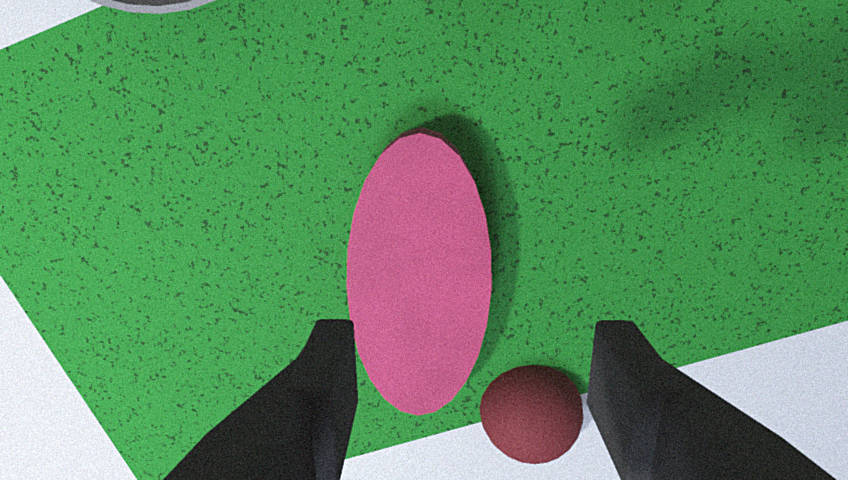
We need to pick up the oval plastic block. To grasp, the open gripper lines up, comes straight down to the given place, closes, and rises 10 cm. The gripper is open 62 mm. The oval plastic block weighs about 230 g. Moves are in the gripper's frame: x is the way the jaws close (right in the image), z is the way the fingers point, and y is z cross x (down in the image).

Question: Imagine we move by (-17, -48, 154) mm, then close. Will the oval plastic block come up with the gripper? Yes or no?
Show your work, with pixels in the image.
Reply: Open fingertips: (362, 121) and (481, 121)
Their height above the table: 6 mm
Way in: clear.
The fingers overlap it by 20 mm from their tips.
They only catch its edge, so the first finger pushes it aside.
Answer: No

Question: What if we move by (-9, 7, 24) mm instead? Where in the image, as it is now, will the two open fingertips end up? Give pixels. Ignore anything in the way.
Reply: (340, 340) and (536, 341)

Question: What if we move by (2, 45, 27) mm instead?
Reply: (381, 431) and (561, 432)

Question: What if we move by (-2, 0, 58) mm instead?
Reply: (373, 277) and (539, 277)
